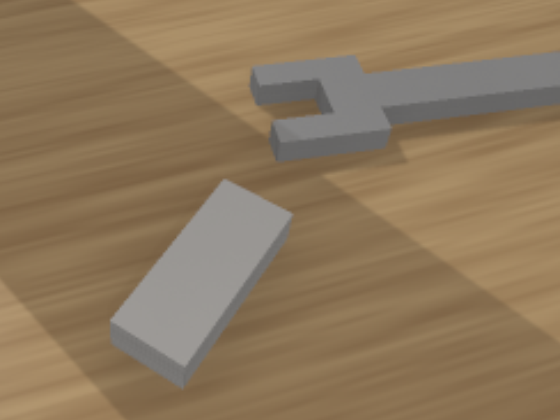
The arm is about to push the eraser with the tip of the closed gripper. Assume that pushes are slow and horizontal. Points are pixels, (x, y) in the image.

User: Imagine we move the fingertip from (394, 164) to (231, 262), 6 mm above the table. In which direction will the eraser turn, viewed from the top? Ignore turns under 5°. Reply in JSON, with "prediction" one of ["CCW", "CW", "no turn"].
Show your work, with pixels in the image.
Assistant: In the image, it goes mostly left.
The center of mass is at (204, 276).
The push's line passes through the center of mass.
Pushing left, through the center of mass, slides it with almost no turn.
Answer: {"prediction": "no turn"}
